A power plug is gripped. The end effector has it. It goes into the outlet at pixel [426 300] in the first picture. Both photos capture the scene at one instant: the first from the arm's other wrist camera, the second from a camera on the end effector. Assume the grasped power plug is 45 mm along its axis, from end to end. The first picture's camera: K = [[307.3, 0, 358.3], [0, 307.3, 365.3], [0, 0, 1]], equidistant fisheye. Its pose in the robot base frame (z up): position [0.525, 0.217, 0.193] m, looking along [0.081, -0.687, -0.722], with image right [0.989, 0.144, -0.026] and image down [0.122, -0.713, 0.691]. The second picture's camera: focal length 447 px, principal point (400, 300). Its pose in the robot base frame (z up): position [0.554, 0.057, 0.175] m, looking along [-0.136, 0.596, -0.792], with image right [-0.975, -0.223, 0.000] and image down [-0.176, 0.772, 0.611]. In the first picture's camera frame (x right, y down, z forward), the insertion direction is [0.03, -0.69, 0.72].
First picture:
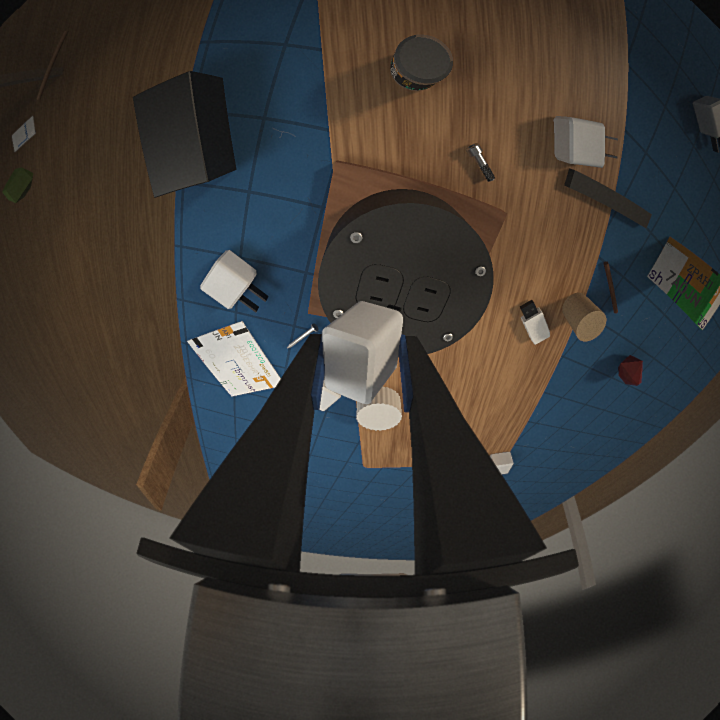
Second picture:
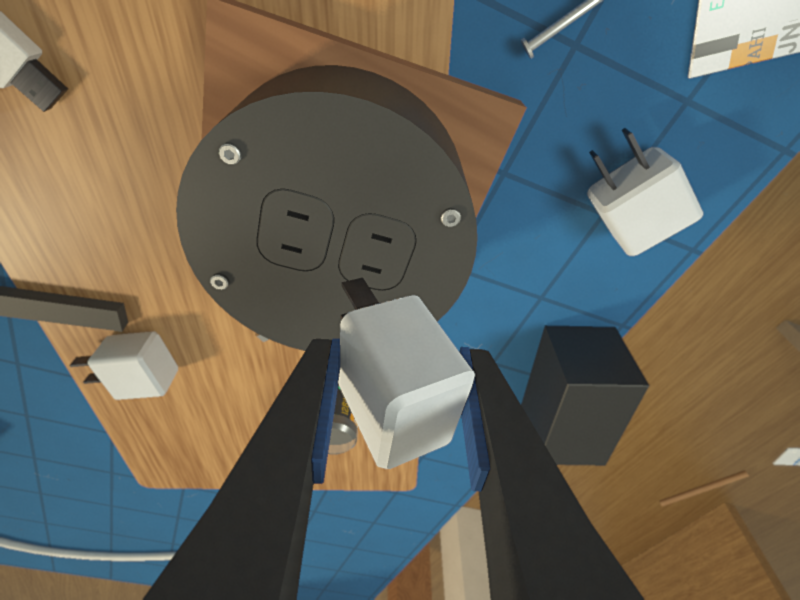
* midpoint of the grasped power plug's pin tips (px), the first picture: (394, 318)
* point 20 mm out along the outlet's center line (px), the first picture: (432, 321)
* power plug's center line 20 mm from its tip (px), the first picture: (375, 338)
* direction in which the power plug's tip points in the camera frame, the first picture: [0.48, -0.53, 0.70]
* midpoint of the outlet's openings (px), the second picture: (294, 232)
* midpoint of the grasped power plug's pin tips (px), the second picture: (350, 297)
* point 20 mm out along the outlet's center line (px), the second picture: (281, 266)
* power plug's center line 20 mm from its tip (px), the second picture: (380, 347)
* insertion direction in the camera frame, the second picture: [0.00, -0.61, 0.79]
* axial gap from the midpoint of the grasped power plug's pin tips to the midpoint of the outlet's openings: 26.2 mm
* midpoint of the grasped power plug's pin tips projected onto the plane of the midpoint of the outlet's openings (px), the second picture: (357, 249)
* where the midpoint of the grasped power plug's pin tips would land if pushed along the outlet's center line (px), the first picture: (390, 291)
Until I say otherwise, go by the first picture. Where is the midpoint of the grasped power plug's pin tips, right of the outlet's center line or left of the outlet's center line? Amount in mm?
left, 18.4 mm
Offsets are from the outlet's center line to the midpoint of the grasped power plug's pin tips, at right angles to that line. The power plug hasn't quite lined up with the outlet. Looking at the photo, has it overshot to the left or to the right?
It has overshot to the left.
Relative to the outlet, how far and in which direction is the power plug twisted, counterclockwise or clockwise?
It's twisted 12.3° counterclockwise.
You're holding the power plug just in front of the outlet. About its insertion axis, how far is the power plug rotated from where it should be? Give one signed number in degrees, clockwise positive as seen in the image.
-12.3°
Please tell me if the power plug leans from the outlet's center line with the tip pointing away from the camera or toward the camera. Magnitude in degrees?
away, 14.2°
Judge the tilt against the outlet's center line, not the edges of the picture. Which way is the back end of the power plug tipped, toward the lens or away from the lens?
Toward the lens
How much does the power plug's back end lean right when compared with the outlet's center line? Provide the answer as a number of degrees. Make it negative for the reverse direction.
-24.3
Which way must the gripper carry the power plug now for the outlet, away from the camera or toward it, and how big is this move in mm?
Away from the camera, 10.2 mm.
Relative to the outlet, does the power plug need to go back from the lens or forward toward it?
Back from the lens, 10.2 mm.
